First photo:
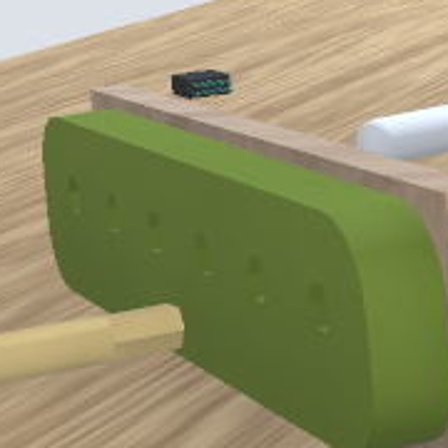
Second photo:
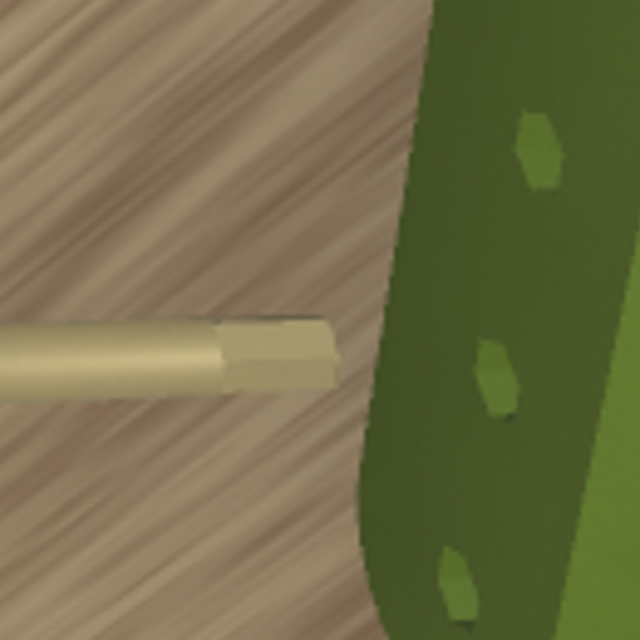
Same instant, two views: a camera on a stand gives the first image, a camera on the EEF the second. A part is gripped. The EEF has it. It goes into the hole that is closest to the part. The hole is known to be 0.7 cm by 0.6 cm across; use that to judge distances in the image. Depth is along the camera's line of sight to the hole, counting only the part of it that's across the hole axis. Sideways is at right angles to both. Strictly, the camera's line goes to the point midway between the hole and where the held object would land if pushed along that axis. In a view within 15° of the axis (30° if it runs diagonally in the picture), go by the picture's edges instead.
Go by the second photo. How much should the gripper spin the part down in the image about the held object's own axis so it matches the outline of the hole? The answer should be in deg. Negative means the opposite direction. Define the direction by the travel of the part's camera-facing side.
0
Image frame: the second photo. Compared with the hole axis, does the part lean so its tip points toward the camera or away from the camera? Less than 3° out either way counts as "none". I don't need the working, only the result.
none
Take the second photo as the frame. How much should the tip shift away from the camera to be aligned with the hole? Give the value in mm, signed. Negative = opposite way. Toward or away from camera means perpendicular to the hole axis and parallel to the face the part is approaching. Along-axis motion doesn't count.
-3.5
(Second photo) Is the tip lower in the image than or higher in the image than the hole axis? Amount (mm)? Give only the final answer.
2.4 mm higher
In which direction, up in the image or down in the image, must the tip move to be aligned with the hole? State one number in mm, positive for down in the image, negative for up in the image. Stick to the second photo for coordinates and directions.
2.4
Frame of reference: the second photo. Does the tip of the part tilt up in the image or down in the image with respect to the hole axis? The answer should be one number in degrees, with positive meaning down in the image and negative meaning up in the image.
-1
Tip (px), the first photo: (177, 325)
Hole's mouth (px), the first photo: (257, 278)
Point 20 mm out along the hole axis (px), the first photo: (116, 303)
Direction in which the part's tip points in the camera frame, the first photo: [0.92, -0.10, 0.38]
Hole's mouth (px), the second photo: (496, 379)
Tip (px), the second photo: (328, 350)
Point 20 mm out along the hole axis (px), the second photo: (253, 382)
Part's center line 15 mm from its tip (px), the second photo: (150, 357)
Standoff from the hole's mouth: 12.0 mm
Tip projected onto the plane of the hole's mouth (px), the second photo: (469, 348)
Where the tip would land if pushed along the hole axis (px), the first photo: (260, 310)
